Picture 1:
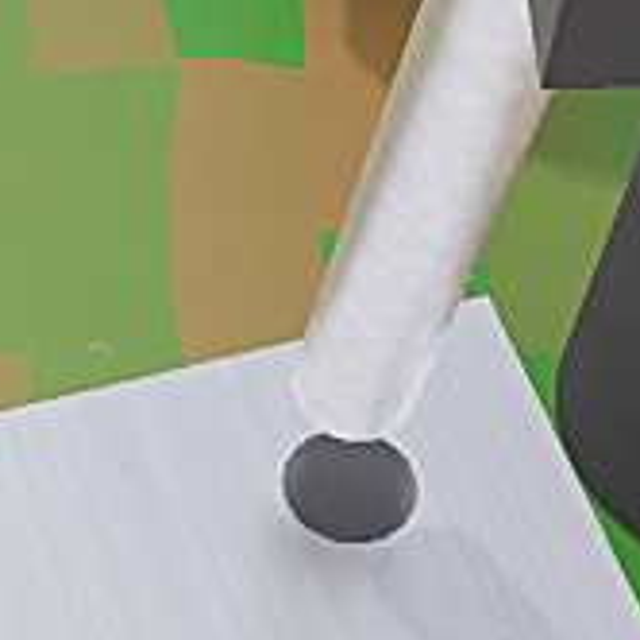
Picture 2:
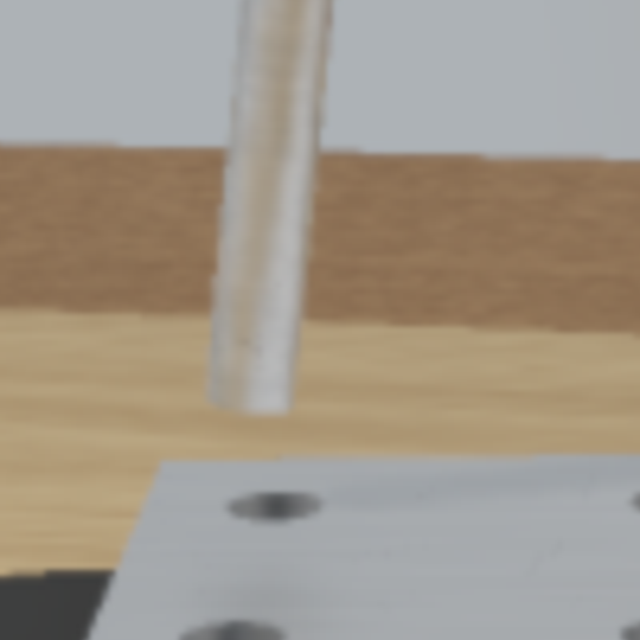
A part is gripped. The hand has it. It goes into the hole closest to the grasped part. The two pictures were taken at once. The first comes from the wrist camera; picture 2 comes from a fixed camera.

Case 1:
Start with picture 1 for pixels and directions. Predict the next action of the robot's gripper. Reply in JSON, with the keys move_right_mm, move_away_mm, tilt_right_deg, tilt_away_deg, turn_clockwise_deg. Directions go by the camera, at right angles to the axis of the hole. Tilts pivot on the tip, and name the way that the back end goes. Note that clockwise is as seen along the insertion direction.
{"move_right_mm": 0.9, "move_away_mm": -1.5, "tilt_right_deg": -5, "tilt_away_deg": 6, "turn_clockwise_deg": 0}
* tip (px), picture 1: (353, 385)
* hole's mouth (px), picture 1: (349, 485)
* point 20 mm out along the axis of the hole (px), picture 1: (381, 310)
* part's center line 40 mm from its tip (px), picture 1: (491, 38)
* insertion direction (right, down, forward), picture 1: [0.11, 0.60, 0.80]
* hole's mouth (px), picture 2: (275, 506)
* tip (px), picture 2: (249, 401)
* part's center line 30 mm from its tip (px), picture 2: (282, 49)
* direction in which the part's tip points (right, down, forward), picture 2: [-0.11, 0.92, 0.37]
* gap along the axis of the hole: 9.3 mm
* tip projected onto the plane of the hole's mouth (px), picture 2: (255, 506)
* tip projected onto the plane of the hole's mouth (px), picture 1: (339, 463)
